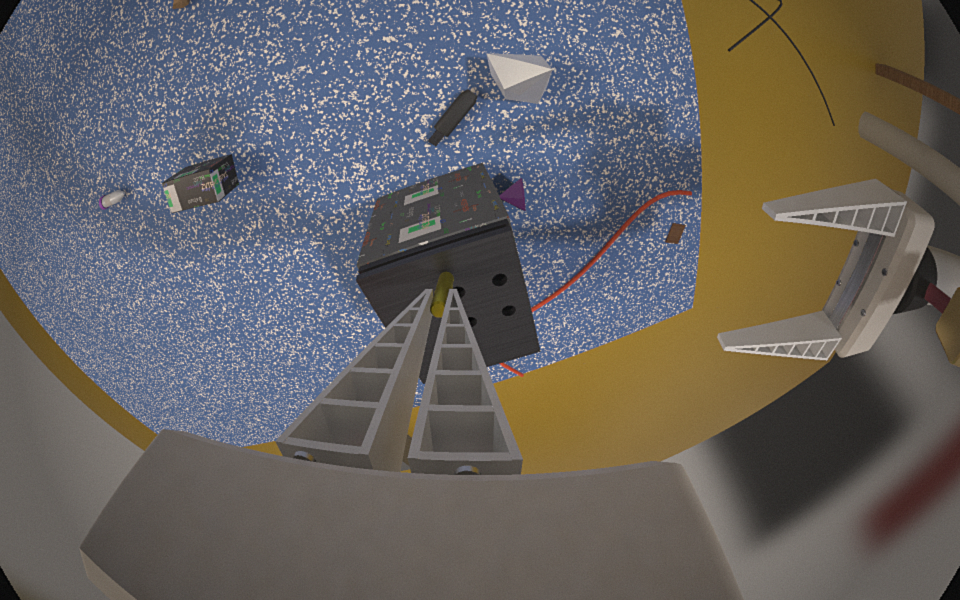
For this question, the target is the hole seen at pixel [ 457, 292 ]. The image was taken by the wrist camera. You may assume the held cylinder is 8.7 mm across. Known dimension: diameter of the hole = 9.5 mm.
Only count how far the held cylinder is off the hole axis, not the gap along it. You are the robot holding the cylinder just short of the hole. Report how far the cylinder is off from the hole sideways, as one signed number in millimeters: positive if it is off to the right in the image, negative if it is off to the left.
-5.6 mm
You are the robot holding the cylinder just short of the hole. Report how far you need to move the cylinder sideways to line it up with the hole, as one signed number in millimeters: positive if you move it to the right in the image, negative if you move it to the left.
+5.6 mm
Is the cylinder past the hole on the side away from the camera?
No
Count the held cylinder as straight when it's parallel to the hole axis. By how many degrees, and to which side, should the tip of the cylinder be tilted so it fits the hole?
7° to the left
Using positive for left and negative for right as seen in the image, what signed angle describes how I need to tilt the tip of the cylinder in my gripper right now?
7°
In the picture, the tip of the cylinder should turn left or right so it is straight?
left
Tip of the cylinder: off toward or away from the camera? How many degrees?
Away, 15°
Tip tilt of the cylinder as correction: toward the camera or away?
As correction, the tip should be tilted 15° toward the camera.
